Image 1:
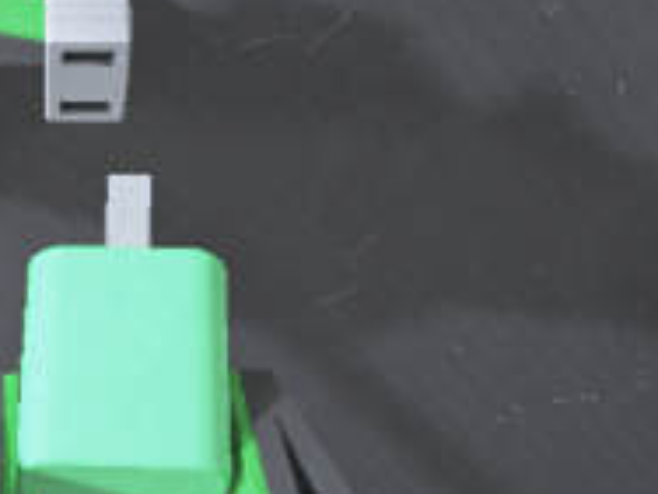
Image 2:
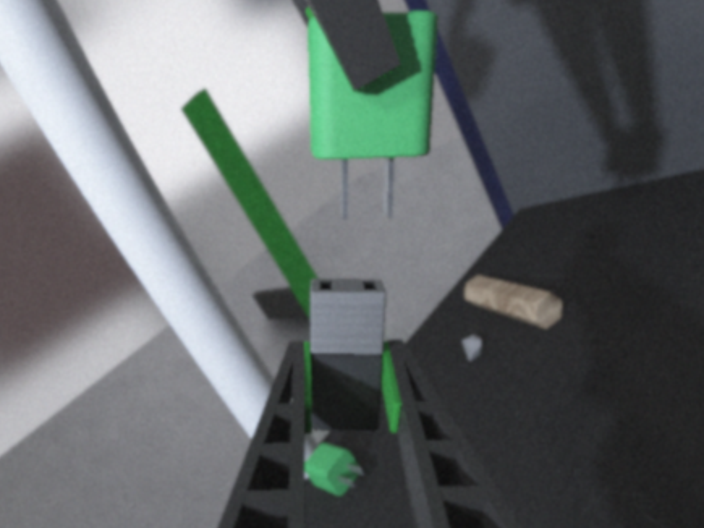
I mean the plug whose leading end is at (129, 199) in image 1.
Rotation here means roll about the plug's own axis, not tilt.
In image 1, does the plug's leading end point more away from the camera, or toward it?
Away
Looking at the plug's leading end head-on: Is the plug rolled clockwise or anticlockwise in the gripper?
Clockwise
